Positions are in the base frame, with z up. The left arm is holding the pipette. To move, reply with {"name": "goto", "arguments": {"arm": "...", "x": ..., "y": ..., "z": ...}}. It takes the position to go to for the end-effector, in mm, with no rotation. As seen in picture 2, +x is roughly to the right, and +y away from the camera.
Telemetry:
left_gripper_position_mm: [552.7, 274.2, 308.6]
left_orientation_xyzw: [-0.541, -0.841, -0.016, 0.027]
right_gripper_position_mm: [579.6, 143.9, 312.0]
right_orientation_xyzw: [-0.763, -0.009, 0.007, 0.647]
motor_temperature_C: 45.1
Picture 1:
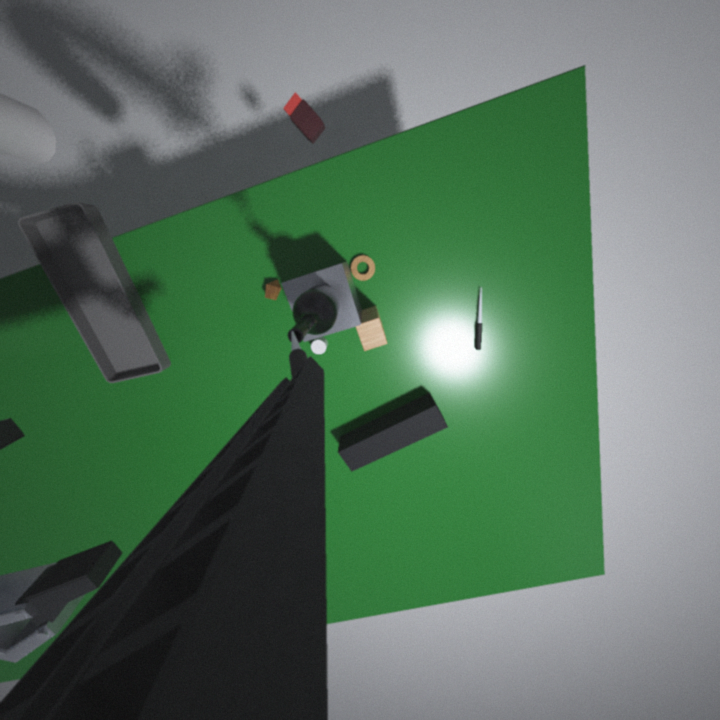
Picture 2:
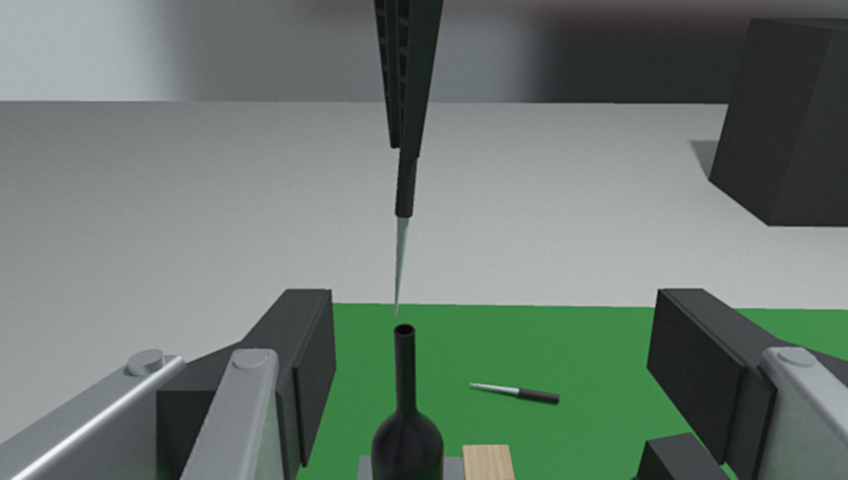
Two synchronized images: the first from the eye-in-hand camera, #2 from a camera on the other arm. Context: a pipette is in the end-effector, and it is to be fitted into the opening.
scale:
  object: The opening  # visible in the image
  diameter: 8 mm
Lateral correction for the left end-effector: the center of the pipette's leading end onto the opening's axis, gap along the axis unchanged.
{"name": "goto", "arguments": {"arm": "left", "x": 557.1, "y": 273.0, "z": 308.6}}

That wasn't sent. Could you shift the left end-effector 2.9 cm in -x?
{"name": "goto", "arguments": {"arm": "left", "x": 523.7, "y": 274.2, "z": 308.6}}
